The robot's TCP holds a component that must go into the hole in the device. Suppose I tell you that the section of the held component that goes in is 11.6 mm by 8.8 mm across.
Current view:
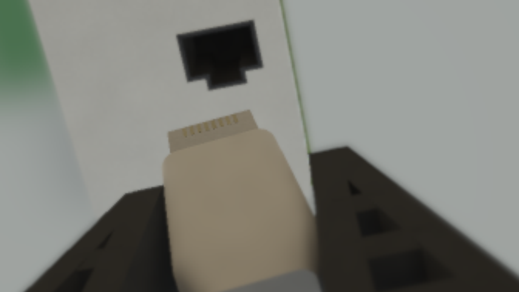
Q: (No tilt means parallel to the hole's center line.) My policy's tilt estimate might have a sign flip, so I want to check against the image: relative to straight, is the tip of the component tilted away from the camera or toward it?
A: The tip is tilted away from the camera.

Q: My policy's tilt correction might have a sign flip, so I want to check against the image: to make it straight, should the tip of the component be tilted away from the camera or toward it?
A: The tip should be tilted toward the camera.

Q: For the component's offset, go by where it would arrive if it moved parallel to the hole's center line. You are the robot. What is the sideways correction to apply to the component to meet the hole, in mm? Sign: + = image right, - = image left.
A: -1.3 mm

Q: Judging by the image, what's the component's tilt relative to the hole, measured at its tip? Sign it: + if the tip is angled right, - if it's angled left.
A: -8°

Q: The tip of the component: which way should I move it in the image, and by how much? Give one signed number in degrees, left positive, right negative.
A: -8°

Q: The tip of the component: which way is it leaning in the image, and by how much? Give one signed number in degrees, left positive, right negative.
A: 8°

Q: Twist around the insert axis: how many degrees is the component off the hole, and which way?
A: 2°, counterclockwise

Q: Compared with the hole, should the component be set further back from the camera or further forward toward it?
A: Further forward
